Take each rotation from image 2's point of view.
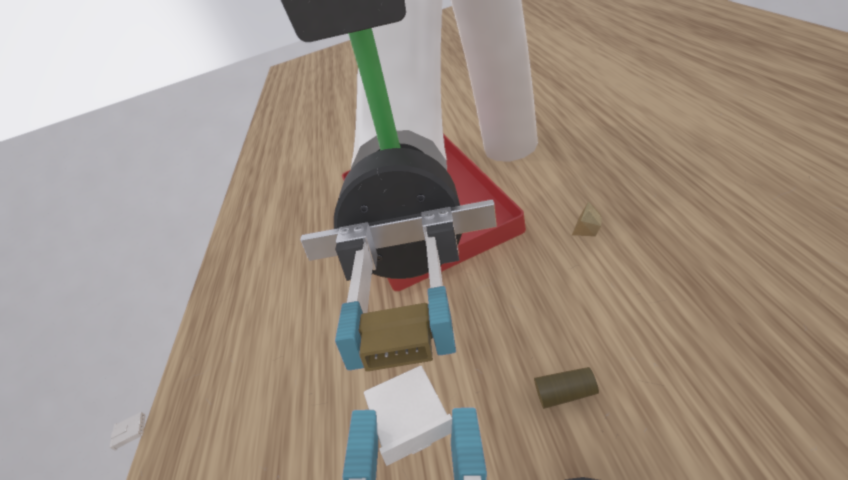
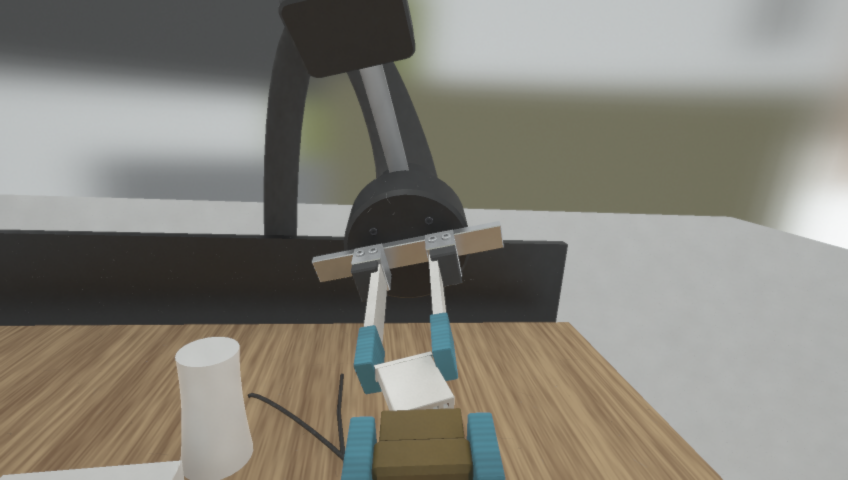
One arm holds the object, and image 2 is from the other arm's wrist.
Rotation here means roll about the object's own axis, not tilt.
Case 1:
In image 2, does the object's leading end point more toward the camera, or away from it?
Toward
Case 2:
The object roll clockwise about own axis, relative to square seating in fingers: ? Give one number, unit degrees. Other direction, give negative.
+13
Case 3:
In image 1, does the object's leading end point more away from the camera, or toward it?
Away
